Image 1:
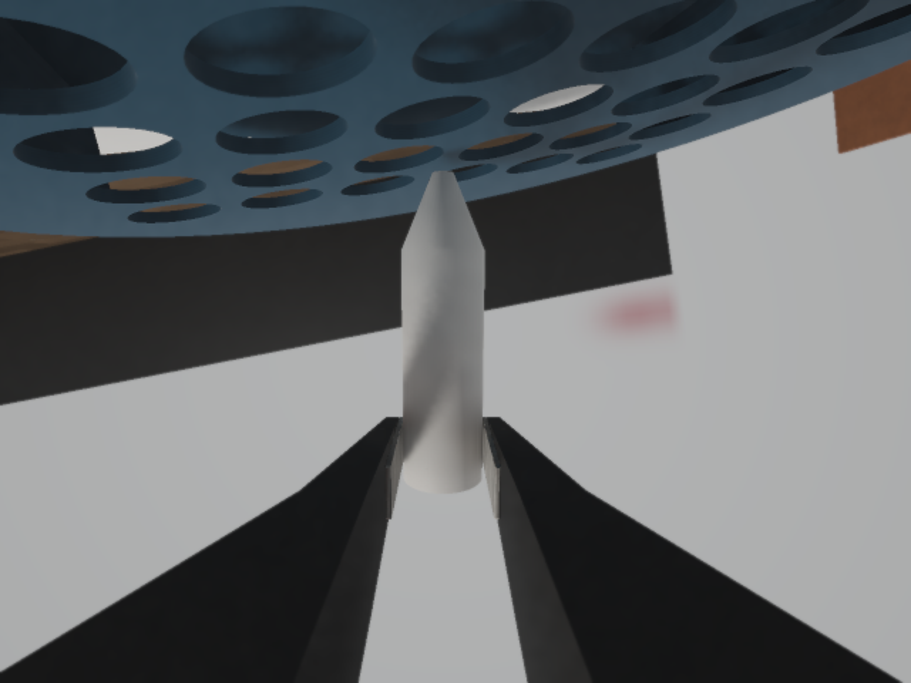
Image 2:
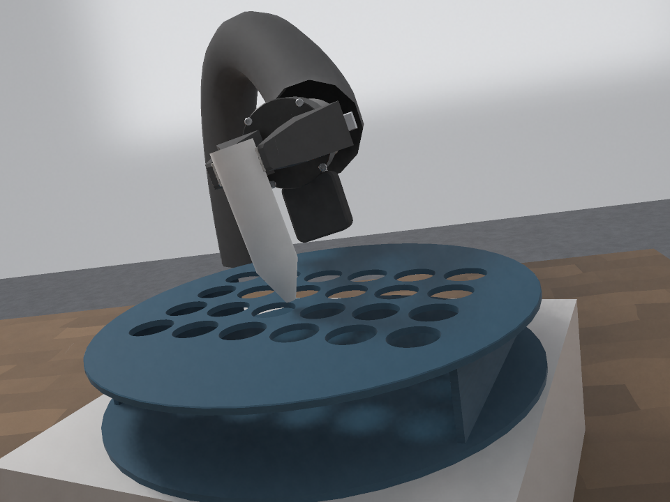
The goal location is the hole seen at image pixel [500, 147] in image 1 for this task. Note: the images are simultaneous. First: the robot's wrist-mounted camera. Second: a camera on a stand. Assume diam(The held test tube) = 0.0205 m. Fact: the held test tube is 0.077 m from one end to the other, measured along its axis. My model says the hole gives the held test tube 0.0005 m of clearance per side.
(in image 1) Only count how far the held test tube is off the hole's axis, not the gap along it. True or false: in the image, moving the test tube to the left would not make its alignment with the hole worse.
False
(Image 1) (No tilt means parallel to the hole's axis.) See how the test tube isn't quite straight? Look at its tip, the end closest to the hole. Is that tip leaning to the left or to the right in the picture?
Right
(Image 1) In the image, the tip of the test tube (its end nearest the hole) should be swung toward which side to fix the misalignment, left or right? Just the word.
left
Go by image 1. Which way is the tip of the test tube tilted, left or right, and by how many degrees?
Right, 11 degrees
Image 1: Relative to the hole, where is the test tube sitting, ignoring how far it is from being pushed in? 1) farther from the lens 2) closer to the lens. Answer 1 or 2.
2
